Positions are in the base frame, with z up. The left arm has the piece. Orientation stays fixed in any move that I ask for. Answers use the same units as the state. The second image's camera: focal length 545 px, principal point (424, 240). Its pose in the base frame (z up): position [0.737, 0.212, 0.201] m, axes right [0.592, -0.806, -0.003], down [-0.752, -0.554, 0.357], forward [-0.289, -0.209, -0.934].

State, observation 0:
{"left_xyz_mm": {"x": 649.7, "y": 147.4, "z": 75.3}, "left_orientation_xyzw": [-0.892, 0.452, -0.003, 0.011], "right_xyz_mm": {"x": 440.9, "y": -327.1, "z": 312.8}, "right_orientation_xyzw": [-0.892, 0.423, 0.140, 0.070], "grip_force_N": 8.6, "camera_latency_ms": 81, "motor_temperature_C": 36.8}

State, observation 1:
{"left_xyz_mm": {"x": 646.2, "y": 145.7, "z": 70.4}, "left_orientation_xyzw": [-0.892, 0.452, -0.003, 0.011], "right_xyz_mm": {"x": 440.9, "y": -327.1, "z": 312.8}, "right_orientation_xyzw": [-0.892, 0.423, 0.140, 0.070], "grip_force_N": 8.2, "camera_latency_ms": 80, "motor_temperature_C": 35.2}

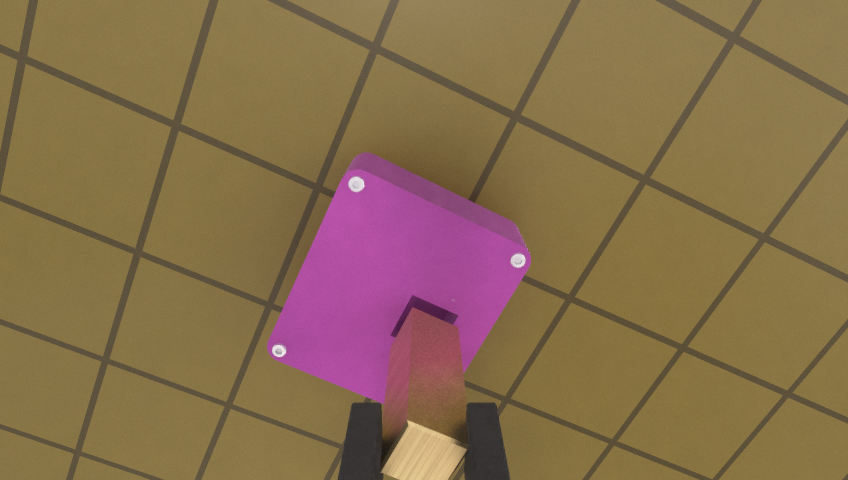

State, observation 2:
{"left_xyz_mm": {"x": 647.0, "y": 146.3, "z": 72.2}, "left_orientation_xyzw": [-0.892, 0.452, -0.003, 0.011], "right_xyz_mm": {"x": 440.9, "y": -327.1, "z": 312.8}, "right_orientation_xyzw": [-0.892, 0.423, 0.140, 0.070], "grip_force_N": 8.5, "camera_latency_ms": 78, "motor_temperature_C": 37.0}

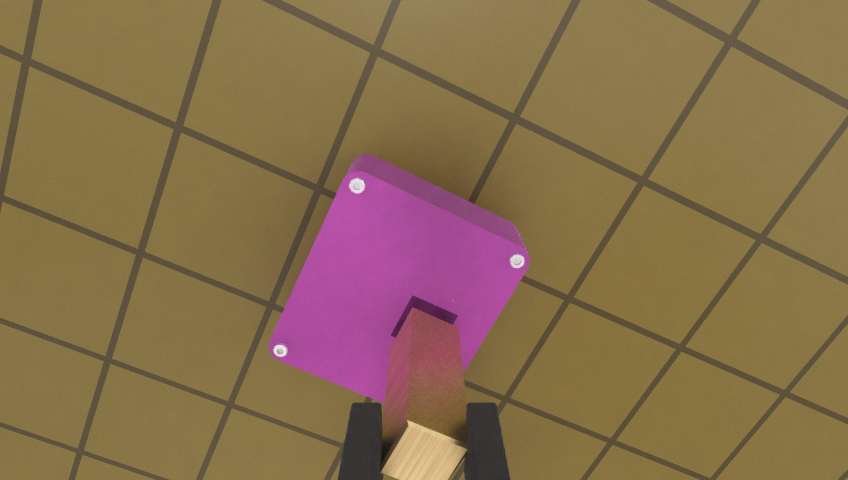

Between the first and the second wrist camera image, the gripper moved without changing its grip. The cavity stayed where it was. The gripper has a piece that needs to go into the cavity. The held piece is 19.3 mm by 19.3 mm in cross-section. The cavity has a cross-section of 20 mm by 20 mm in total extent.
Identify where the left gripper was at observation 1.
{"x": 646.2, "y": 145.7, "z": 70.4}
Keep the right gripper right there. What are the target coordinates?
{"x": 440.9, "y": -327.1, "z": 312.8}
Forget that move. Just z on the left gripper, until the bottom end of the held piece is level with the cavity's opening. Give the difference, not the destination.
{"x": 0.0, "y": 0.0, "z": -7.7}
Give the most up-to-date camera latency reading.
78 ms
